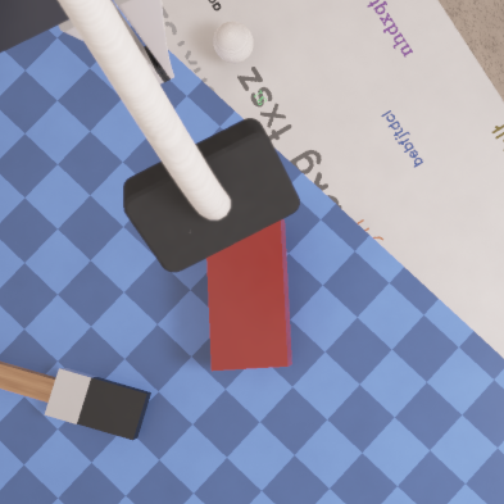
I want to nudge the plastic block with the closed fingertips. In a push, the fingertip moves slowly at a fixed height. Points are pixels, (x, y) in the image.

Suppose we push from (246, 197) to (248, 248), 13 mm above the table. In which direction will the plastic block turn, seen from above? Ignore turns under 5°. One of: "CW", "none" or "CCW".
none
